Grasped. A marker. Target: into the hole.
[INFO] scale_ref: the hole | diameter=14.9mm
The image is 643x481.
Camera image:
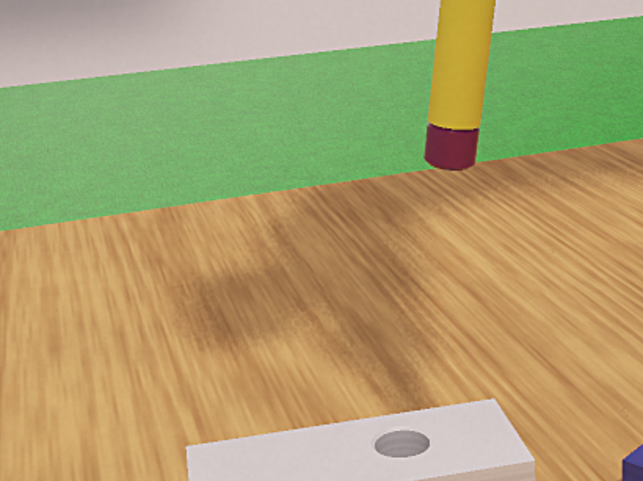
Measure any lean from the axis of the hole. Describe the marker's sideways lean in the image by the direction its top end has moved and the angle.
Right, 8.4°
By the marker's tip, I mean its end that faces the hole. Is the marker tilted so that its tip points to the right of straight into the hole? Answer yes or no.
no
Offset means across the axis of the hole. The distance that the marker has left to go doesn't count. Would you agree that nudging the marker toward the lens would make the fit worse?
Yes
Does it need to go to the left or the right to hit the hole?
left
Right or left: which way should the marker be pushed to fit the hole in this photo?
It should be pushed to the left.
